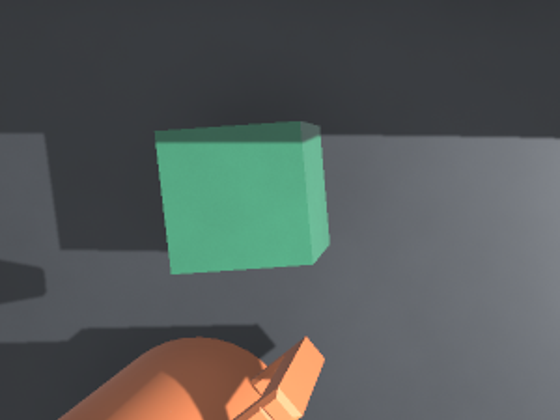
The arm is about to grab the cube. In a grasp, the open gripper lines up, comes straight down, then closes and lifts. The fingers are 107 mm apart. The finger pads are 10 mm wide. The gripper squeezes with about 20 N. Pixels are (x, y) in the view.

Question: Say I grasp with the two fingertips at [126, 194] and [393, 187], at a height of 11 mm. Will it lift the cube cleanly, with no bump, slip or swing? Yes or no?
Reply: Yes
